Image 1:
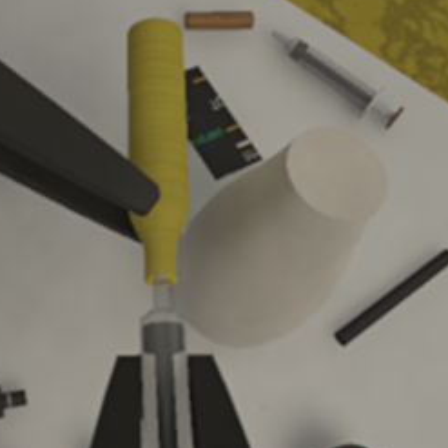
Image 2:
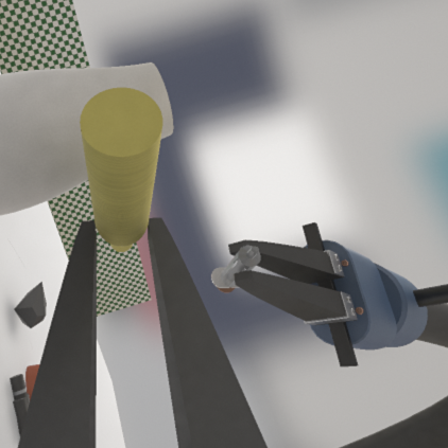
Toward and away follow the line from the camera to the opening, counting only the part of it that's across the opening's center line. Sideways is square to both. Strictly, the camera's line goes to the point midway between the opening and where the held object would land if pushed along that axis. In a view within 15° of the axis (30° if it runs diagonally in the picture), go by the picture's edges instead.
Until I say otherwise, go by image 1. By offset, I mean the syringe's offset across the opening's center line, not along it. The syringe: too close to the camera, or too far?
Too close

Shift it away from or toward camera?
Away
